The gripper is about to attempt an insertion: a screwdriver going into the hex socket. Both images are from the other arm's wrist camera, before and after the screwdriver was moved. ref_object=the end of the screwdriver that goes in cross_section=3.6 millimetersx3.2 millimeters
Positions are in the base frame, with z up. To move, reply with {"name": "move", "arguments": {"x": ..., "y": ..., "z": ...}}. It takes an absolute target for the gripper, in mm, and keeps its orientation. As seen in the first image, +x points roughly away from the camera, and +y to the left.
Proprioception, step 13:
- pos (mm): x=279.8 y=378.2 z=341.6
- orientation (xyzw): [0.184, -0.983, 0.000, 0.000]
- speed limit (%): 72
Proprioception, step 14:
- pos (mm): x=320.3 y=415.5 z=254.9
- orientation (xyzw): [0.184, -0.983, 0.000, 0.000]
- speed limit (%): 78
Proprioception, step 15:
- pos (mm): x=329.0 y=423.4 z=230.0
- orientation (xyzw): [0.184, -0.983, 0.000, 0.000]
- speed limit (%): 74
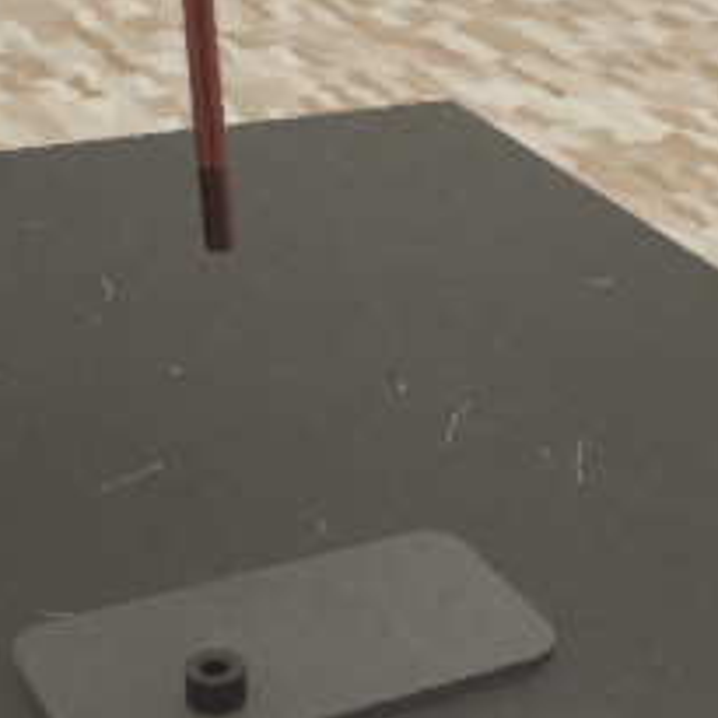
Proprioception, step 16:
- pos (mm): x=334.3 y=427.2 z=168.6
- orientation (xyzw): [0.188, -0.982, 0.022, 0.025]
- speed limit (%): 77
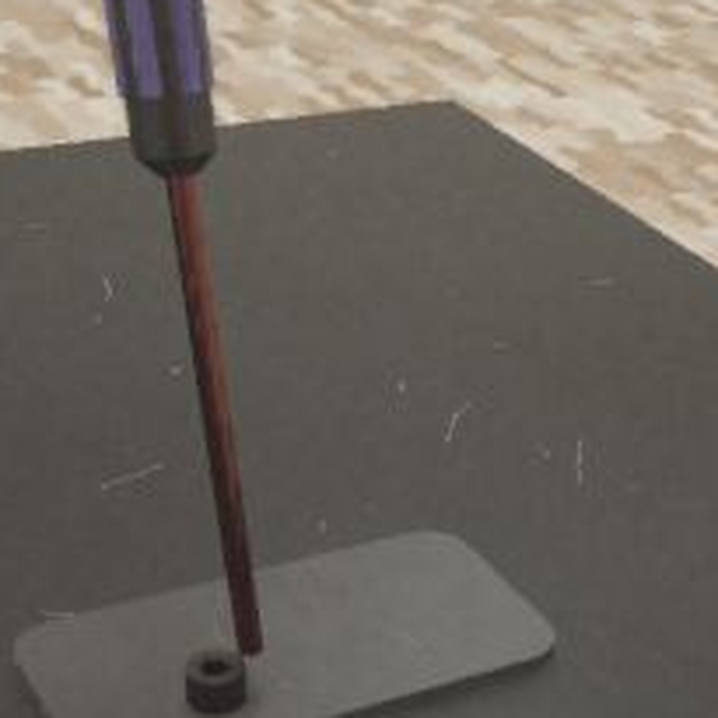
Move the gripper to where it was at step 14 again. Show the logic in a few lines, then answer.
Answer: Now at x=334.3 y=427.2 z=168.6
Move by x=-14.0 y=-11.7 z=86.3
x: 334.3 - 14.0 = 320.3
y: 427.2 - 11.7 = 415.5
z: 168.6 + 86.3 = 254.9
So: {"name": "move", "arguments": {"x": 320.3, "y": 415.5, "z": 254.9}}

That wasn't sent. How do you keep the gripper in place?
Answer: {"name": "move", "arguments": {"x": 334.3, "y": 427.2, "z": 168.6}}

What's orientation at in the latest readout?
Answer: [0.188, -0.982, 0.022, 0.025]
